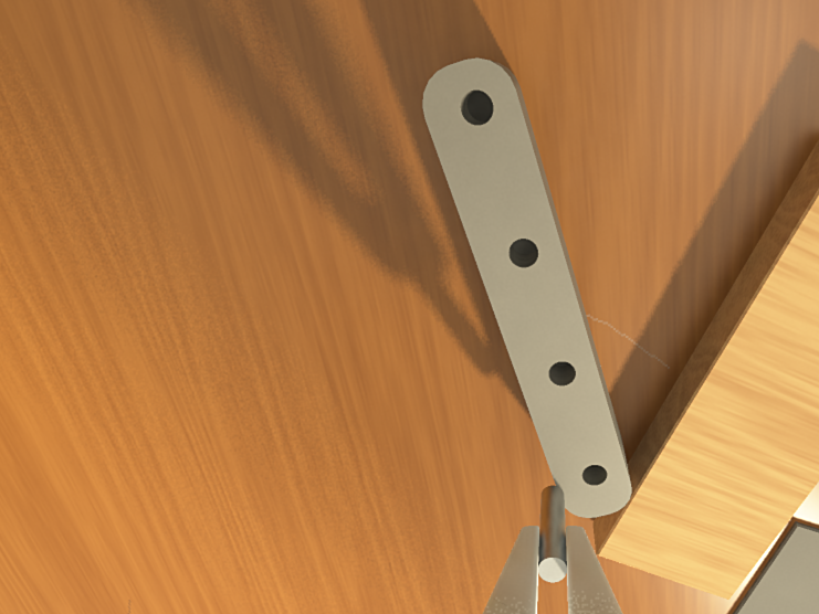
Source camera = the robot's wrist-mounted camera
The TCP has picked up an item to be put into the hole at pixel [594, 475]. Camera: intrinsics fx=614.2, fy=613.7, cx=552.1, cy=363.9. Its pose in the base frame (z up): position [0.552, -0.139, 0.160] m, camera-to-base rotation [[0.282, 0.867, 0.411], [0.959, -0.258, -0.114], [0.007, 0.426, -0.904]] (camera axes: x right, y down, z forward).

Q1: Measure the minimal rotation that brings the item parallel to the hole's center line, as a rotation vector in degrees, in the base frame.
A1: [2, 8, 0]

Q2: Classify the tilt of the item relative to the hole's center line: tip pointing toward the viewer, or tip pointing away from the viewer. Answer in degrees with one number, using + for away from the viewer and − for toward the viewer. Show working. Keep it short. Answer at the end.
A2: If it were straight, the item would be seen about 37° from end-on
It's seen about 29° from end-on
Its back end leans 37 - 29 = 8° toward the viewer, so its tip points away from the viewer
Final answer: 8

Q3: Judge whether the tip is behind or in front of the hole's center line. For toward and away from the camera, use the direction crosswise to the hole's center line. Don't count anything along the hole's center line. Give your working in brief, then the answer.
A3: Tip at [552, 495], hole at [594, 475]
Gap along the axis ≈ 0.6 mm
Pushed straight in, it lands at [552, 494]
Its miss has a component of 16.8 px away from the viewer
Scale that way ≈ 3.03 px/mm
Offset = 16.8 / 3.03 = 5.5 mm
Final answer: behind

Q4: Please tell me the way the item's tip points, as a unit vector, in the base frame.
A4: [0.14, -0.03, -0.99]

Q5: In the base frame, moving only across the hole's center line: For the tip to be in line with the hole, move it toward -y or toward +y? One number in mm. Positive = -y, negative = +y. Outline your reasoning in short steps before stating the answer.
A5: Move to the right ≈ 11.7 mm, along [0.22, 0.98, 0.00]
Move away from the viewer ≈ -5.5 mm, along [0.98, -0.22, 0.00]
y: 11.7 × 0.98 + -5.5 × -0.22 = 12.7 mm
Final answer: -12.7

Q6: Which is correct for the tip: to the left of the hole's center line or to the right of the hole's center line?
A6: left

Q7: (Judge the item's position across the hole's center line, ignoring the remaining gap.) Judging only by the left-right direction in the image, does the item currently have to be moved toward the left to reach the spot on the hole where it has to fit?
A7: No

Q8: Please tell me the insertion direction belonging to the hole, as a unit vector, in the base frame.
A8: [0.00, 0.00, -1.00]
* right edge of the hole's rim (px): [607, 474]
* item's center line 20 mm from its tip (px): [552, 537]
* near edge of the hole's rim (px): [594, 464]
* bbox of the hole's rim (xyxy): [582, 464, 607, 485]
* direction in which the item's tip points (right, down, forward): [0.00, -0.29, 0.96]
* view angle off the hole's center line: 36°
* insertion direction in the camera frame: [-0.01, -0.43, 0.90]
